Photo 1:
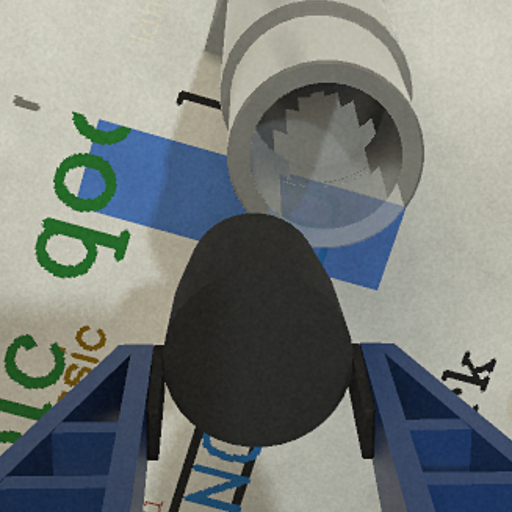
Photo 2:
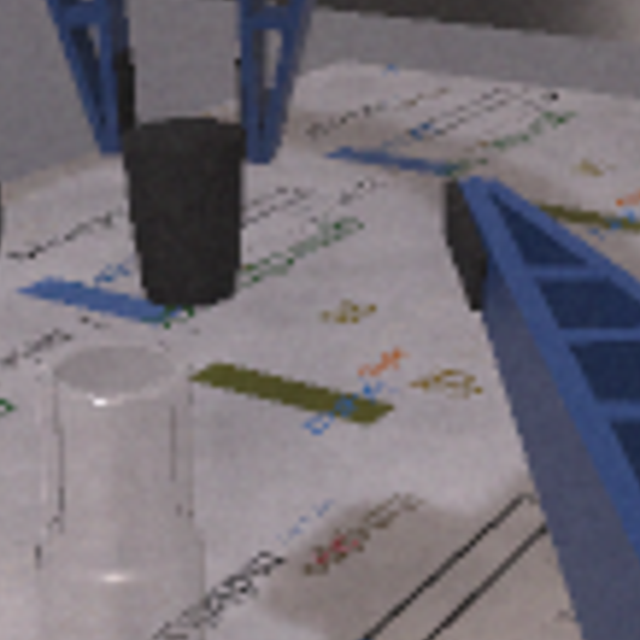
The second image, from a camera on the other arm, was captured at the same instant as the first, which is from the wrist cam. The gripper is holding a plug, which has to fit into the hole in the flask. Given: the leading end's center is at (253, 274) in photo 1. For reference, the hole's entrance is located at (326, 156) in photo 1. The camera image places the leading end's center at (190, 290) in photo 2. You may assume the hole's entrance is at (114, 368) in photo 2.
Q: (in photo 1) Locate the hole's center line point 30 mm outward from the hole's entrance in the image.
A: (337, 231)

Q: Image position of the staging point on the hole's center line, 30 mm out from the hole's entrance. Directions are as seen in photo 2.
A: (109, 203)

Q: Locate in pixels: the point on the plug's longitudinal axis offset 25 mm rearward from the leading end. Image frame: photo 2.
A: (183, 156)

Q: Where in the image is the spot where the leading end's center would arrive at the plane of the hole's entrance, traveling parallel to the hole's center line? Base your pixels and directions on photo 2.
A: (191, 346)

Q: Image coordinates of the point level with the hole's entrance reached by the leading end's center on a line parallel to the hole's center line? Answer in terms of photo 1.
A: (253, 246)

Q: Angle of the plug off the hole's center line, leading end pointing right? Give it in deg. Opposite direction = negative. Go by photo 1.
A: -1

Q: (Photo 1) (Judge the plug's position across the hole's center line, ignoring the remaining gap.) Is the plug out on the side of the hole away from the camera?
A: Yes

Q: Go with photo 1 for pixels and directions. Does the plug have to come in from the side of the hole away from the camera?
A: Yes

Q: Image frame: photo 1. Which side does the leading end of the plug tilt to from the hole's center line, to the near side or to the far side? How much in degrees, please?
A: far side, 2°

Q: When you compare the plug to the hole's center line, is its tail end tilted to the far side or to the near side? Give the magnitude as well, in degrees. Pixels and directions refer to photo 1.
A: near side, 2°

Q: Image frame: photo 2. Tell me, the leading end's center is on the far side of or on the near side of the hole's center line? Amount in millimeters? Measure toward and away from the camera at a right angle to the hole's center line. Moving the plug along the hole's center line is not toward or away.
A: far side, 9 mm

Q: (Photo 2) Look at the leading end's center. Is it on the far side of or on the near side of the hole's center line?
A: far side
